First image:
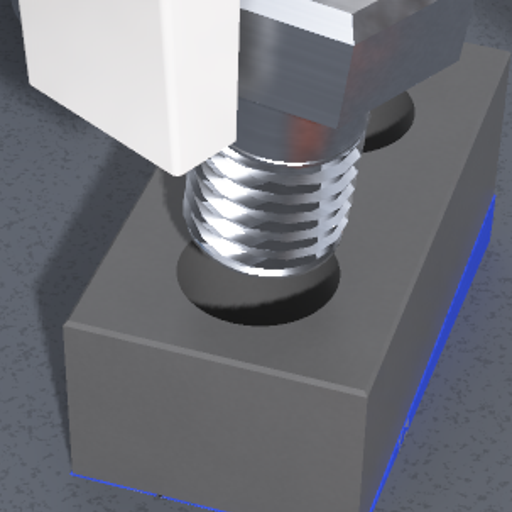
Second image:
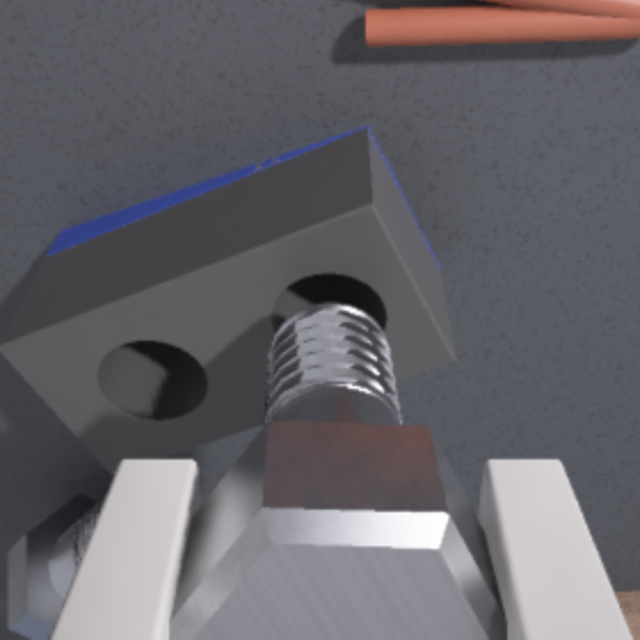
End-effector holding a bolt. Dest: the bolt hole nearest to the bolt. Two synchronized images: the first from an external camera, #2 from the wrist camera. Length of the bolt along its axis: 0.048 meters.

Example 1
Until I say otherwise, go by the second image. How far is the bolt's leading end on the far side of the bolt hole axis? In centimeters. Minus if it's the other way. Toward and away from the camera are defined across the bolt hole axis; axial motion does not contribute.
-0.08
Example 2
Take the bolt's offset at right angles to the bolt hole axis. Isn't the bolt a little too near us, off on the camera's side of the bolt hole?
Yes
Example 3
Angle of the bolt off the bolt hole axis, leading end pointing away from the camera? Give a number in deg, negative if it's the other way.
10
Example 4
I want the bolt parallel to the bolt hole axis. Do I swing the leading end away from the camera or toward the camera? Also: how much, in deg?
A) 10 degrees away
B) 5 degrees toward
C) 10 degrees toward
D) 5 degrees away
C
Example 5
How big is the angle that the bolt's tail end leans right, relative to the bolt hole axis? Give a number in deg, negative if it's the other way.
2
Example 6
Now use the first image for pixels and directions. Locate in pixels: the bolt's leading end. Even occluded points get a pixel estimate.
(263, 220)
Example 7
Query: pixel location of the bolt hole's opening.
(258, 271)
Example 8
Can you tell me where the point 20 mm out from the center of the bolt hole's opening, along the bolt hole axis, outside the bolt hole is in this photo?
(261, 140)
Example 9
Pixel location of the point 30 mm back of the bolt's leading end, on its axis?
(295, 35)
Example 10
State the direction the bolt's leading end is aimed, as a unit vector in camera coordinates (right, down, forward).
[-0.16, 0.58, 0.80]
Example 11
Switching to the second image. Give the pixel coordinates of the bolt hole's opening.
(329, 319)
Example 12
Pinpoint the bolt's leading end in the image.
(329, 353)
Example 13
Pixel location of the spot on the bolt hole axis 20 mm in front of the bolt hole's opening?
(327, 415)
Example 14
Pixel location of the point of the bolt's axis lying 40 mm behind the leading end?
(339, 581)
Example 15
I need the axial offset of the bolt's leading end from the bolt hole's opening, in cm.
0.85 cm
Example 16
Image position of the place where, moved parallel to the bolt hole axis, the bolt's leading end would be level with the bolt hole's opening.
(330, 315)
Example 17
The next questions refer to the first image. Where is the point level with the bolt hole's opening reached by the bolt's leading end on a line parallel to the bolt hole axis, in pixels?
(262, 275)
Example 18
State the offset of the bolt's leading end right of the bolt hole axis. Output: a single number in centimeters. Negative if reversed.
0.05
